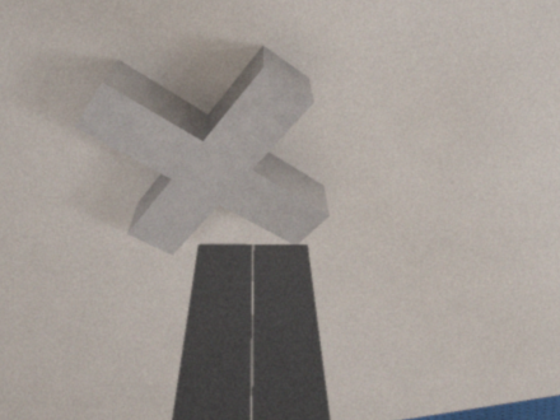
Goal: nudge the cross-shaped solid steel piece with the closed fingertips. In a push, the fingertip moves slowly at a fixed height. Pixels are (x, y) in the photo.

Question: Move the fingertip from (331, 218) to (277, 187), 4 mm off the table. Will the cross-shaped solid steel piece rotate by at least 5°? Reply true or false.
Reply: false
